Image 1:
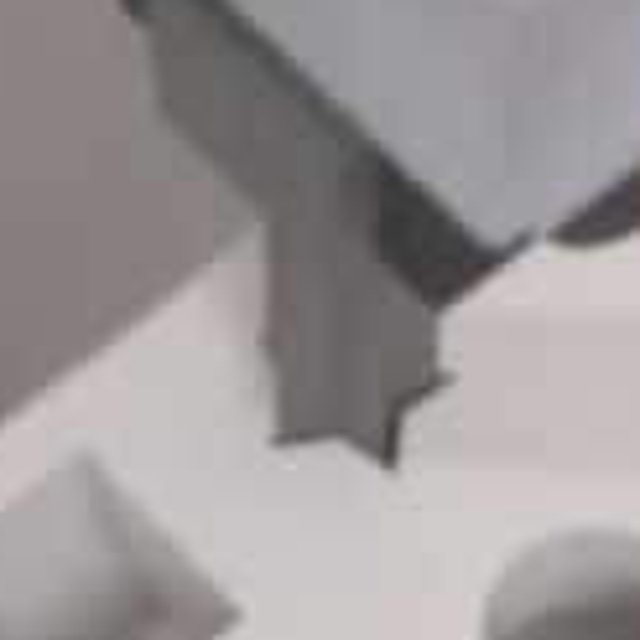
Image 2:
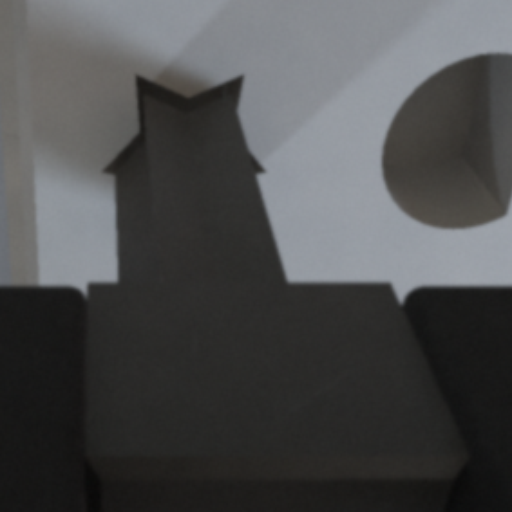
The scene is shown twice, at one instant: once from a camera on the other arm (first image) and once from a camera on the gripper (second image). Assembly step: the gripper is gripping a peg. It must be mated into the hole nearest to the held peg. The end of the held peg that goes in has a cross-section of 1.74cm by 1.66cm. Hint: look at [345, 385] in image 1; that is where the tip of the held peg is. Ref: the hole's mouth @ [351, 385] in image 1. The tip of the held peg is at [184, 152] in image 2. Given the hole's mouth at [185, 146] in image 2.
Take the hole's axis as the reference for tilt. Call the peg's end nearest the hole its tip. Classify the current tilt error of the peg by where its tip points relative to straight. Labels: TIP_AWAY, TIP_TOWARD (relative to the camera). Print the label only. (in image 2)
TIP_TOWARD

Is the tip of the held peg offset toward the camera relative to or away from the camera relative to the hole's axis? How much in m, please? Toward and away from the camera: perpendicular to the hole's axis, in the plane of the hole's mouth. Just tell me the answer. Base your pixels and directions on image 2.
0.0005 m away
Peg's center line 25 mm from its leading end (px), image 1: [347, 264]
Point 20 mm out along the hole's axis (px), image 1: [356, 286]
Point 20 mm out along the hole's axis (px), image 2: [198, 217]
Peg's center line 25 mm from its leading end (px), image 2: [200, 251]
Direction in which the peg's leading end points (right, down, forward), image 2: [0.00, -0.64, 0.77]
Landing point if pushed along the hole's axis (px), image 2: [183, 150]
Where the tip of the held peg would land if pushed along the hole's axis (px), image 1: [345, 387]
